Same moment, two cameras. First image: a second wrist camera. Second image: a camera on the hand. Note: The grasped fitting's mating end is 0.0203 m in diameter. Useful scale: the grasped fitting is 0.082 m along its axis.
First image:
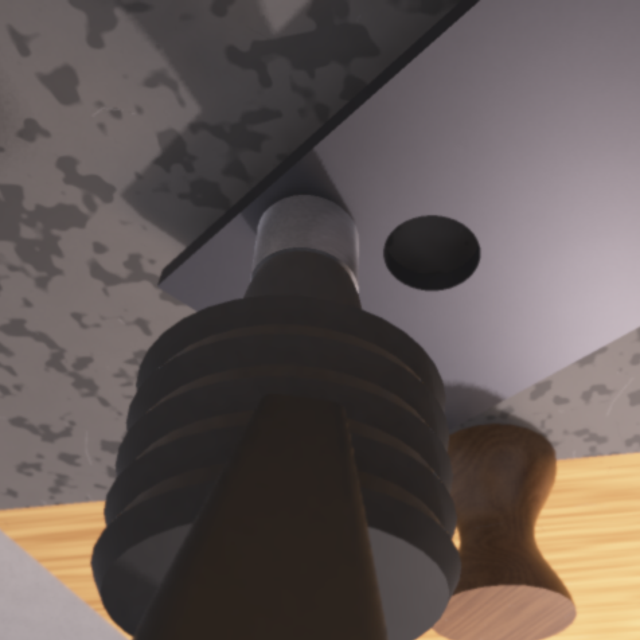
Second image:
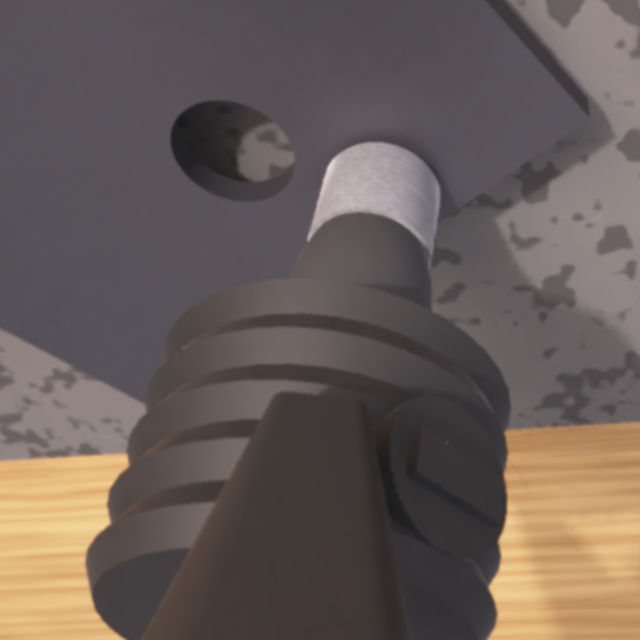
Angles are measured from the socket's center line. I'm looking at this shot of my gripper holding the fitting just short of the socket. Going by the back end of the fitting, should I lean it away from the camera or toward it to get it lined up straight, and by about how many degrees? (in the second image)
Toward the camera, 2°
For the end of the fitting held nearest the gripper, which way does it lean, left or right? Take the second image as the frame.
left
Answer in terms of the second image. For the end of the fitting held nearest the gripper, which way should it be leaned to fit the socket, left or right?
right
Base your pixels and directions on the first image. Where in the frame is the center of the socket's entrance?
(432, 255)
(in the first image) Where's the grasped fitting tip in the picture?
(308, 235)
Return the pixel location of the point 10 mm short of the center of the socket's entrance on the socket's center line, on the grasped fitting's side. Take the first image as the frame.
(432, 287)
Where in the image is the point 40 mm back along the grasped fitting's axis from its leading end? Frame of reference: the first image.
(298, 379)
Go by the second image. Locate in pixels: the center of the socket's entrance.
(233, 153)
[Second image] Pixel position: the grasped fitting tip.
(383, 187)
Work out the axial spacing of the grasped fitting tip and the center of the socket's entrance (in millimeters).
1 mm
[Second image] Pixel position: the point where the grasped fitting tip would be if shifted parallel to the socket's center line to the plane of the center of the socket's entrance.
(383, 185)
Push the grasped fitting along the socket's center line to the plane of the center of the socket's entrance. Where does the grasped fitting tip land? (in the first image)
(309, 232)
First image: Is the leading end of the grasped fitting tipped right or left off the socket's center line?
Left
